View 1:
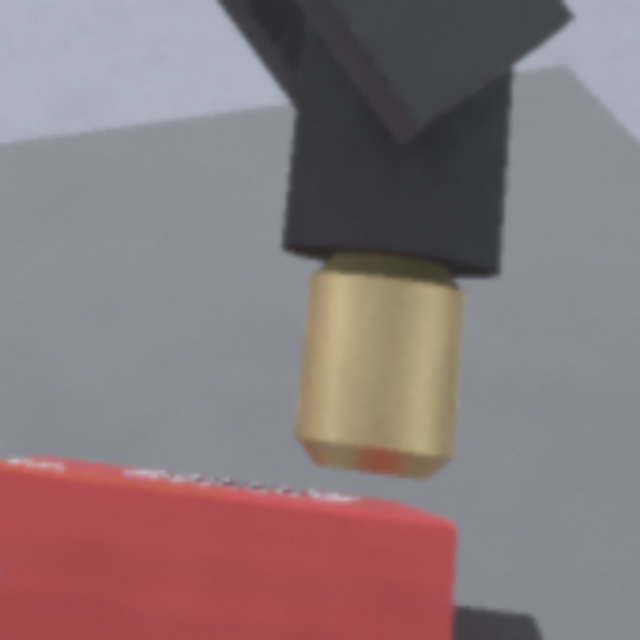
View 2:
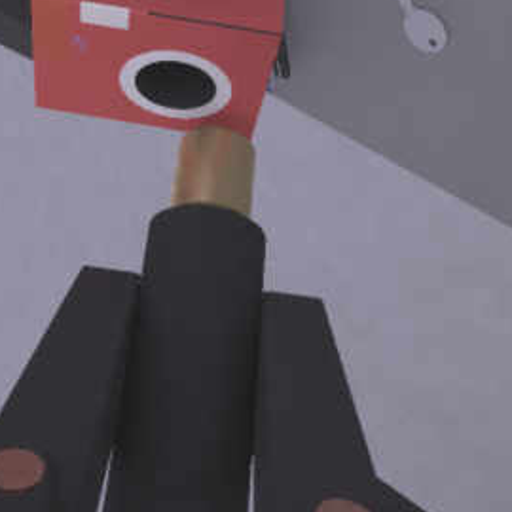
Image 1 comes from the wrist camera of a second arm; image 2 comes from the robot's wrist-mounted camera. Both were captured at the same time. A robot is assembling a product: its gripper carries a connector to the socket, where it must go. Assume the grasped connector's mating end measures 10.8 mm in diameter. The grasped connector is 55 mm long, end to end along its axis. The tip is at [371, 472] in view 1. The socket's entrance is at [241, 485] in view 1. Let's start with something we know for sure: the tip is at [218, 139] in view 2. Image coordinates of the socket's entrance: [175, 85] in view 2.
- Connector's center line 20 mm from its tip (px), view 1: [396, 175]
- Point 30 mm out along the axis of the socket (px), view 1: [285, 26]
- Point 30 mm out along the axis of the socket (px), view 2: [140, 308]
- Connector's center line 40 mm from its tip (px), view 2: [181, 460]
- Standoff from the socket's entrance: 1.7 mm
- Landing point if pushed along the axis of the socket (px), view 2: [219, 129]
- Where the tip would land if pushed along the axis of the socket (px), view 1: [369, 499]

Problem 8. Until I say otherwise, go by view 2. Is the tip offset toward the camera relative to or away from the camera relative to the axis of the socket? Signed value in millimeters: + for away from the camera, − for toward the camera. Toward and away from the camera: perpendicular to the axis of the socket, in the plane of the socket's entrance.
9.0

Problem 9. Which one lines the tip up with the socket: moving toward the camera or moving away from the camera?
Toward

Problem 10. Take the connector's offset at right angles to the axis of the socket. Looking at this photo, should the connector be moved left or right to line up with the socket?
It should be moved left.

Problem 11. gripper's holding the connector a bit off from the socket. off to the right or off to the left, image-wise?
to the right
